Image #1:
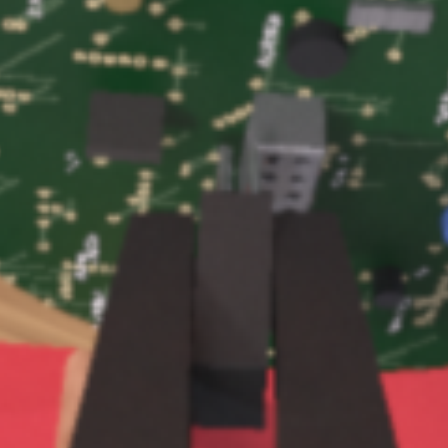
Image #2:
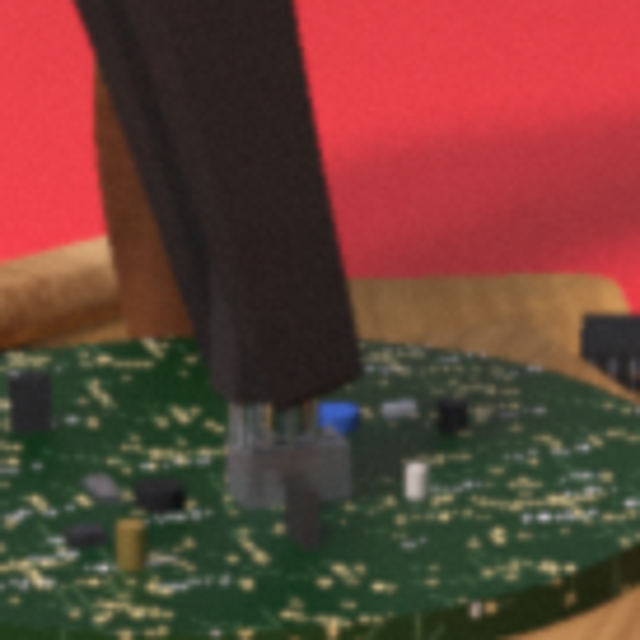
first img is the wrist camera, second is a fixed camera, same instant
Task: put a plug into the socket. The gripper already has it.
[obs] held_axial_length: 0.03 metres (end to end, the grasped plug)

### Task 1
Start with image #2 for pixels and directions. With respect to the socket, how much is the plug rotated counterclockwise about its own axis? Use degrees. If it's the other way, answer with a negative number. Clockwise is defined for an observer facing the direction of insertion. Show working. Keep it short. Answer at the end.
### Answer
Across its tip, its midline runs from (235, 448) to (313, 435)
Matched to the socket, that would run from (233, 446) to (315, 437)
So it's rolled about 7° counterclockwise
Final answer: +7

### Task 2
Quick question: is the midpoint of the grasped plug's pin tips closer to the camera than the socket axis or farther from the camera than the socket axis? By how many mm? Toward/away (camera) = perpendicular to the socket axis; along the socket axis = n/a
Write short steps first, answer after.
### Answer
Image #2: tip at (274, 441), socket at (288, 438)
Image #1: tip at (239, 176), socket at (281, 187)
Let g be the gap along the axis, d the offset away from image #2's camera, and s the offset to the right in image #2
s ≈ -1.9 mm
In image #2 it looks -0.5 mm out along the axis: 0.95 g + 0.3 d = -0.5
In image #1 it looks -4.9 mm across the axis (right is positive): 0.9 d - 0.45 s = -4.9
Solving: g = 1.5 mm, d = -6.4 mm
Final answer: closer, 6.4 mm

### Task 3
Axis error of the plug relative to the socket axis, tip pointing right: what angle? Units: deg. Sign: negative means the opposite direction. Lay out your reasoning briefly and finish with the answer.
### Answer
Tip at (274, 441)
10 mm back along its center line: (274, 373)
If it were straight, that would be at (273, 372)
The difference has a component of 0.9 px right
At about 7.44 px/mm, that's 0.9 / 7.44 = 0.1 mm
Its back end leans asin(0.1 / 10) = 1° that way, so its tip points left
Final answer: -1

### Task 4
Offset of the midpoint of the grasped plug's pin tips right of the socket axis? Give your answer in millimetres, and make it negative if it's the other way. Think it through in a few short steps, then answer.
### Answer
Tip at (274, 441), socket at (288, 438)
Gap along the axis ≈ 1.5 mm
Pushed straight in, it lands at (275, 452)
Its miss has a component of 13.7 px left
Scale that way ≈ 7.35 px/mm
Offset = 13.7 / 7.35 = 1.9 mm
Final answer: -1.9

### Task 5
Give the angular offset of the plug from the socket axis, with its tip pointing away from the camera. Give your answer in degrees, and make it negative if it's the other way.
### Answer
+2

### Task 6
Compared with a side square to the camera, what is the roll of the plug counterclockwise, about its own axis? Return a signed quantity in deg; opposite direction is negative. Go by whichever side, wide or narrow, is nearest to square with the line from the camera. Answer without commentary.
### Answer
+24

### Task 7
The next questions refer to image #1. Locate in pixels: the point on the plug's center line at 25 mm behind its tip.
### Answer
(231, 362)

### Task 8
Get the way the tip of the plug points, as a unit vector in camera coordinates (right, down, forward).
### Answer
[0.04, -0.72, 0.69]

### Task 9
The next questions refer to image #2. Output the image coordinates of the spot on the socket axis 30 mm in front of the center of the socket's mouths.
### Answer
(284, 229)

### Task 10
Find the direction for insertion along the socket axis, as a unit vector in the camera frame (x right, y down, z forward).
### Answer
[-0.02, 0.96, 0.28]

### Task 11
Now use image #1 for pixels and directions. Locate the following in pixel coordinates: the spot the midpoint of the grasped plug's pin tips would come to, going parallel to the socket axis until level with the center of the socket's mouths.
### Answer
(239, 166)

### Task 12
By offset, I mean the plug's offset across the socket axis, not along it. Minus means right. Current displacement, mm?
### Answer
5.0 mm

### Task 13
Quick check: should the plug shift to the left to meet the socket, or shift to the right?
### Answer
It should shift to the right.
